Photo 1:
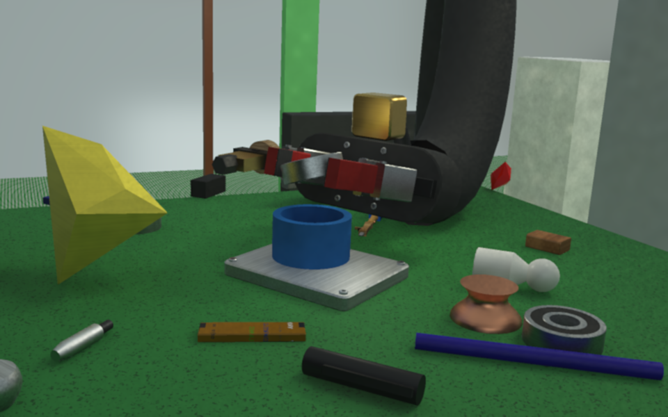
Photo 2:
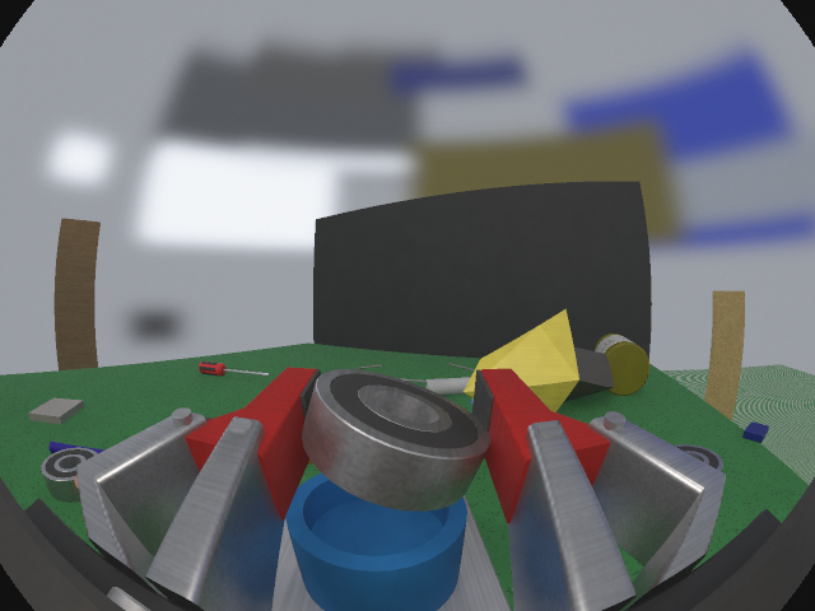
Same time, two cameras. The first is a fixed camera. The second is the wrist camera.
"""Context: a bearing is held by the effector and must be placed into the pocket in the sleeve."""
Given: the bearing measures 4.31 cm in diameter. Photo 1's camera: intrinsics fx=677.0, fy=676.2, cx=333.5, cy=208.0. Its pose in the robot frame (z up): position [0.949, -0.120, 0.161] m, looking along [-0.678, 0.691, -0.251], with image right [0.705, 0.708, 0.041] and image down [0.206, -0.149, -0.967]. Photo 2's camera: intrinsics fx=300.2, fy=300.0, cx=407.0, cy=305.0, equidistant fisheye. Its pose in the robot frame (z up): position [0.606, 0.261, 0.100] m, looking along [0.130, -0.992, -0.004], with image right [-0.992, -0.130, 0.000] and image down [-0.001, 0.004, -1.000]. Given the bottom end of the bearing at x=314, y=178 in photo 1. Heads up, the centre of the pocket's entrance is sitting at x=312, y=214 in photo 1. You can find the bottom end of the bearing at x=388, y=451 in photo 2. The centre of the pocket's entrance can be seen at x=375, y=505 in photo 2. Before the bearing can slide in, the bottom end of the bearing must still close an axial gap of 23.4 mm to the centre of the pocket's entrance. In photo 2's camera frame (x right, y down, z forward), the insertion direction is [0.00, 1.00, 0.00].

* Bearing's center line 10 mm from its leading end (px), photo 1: x=311, y=163
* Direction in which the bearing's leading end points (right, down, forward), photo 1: [0.21, 0.98, 0.02]
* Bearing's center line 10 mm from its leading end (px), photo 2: x=401, y=418
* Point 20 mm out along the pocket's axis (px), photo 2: x=372, y=450
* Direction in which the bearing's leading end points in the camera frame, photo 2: [-0.33, 0.94, 0.03]
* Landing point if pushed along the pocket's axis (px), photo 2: x=390, y=521
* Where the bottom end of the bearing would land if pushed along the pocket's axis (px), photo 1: x=313, y=211
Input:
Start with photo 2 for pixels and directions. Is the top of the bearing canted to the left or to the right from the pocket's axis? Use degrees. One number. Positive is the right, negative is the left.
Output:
19
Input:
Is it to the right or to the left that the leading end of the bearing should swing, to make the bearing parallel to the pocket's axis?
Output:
Right
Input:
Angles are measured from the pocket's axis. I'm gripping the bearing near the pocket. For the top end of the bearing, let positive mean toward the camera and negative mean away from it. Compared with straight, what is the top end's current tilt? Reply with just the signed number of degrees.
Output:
4
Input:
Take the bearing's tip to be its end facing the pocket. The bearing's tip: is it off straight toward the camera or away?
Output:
Away, by 4°.
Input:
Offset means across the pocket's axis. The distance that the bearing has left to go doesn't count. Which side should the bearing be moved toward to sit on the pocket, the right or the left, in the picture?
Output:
left
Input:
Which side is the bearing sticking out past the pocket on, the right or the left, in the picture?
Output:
right
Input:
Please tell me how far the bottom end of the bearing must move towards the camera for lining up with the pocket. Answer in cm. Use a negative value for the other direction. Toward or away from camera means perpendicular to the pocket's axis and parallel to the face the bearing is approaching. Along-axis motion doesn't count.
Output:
-0.77
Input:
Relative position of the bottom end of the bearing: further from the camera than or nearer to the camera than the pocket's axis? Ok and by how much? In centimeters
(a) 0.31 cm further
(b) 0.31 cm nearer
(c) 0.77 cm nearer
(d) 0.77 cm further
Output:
c
